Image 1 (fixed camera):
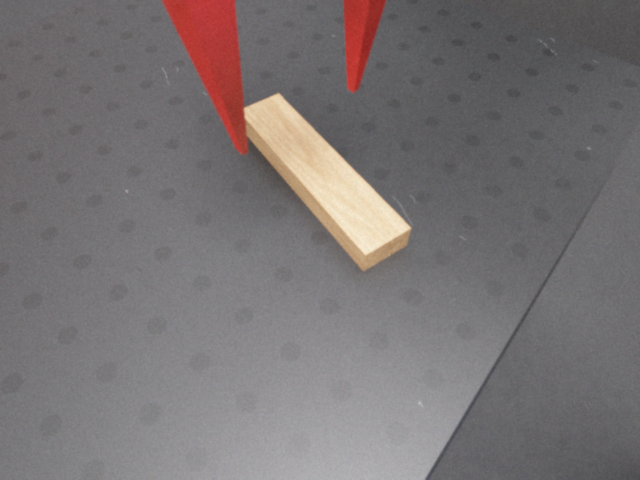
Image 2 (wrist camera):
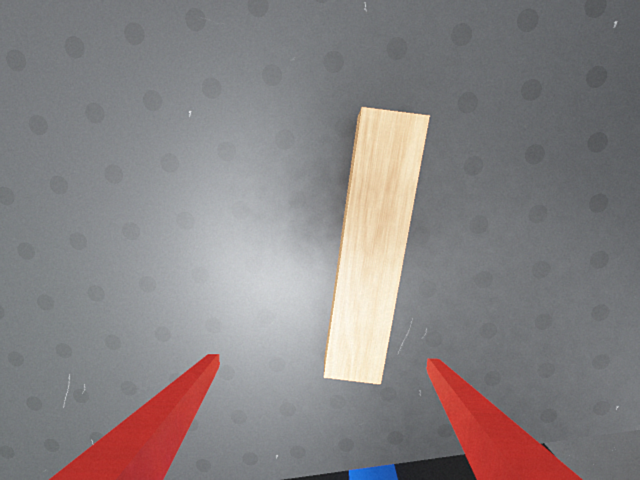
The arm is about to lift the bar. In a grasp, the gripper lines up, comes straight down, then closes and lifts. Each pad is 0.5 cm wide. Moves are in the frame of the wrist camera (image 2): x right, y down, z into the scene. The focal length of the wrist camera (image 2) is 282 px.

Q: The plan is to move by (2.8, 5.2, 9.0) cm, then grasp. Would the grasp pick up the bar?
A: No

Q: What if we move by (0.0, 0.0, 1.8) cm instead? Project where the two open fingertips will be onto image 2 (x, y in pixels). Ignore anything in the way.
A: (234, 341) and (411, 345)

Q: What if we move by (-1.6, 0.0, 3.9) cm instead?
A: (214, 327) and (365, 330)
